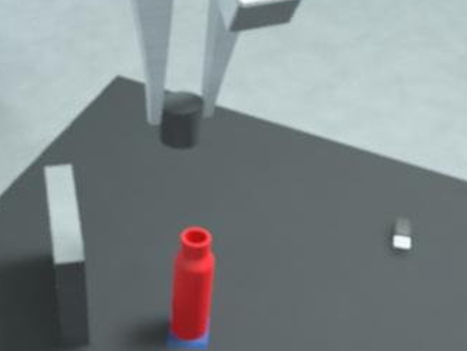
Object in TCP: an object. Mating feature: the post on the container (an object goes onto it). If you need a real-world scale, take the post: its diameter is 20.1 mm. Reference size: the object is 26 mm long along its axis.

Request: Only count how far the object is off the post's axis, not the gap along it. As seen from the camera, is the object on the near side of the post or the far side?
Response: near
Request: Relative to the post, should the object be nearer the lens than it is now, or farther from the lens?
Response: Farther
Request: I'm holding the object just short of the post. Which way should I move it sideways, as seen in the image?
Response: Right.
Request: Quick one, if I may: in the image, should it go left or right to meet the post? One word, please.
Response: right
